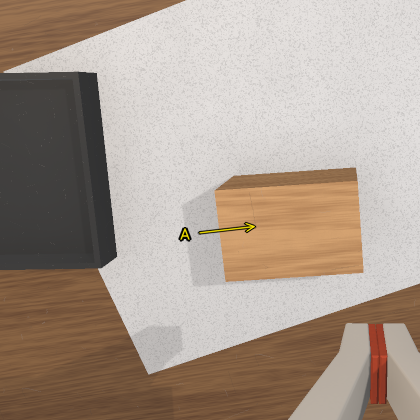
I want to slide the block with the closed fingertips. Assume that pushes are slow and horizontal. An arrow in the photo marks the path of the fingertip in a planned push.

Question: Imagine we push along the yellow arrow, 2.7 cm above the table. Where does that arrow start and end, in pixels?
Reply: From (199, 232) to (254, 226)

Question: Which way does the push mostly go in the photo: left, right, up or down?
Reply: right

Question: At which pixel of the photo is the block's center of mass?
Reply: (294, 221)

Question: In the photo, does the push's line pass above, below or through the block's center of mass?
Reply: Through it

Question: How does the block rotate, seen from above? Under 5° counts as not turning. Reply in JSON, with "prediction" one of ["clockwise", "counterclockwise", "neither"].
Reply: {"prediction": "neither"}
